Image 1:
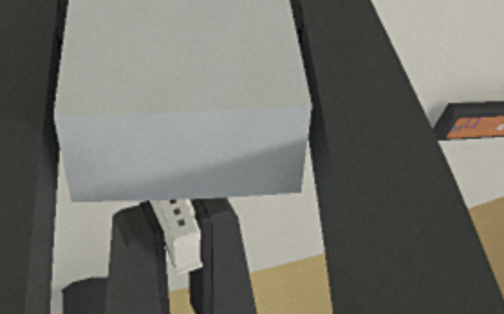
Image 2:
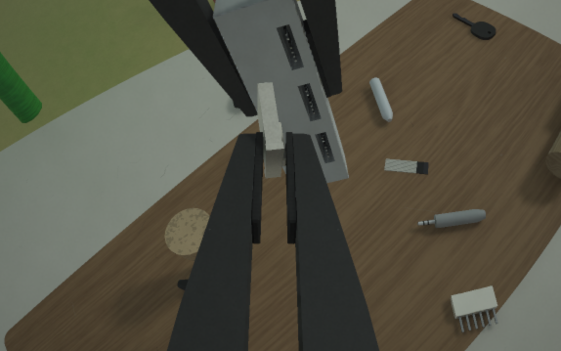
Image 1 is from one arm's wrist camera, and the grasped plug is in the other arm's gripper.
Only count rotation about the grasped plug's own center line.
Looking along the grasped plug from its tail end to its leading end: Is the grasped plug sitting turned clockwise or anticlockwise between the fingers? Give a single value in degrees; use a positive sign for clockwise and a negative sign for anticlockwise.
2
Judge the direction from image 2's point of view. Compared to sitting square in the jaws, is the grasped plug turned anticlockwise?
no
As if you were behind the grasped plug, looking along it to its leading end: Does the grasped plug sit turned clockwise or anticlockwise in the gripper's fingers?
clockwise
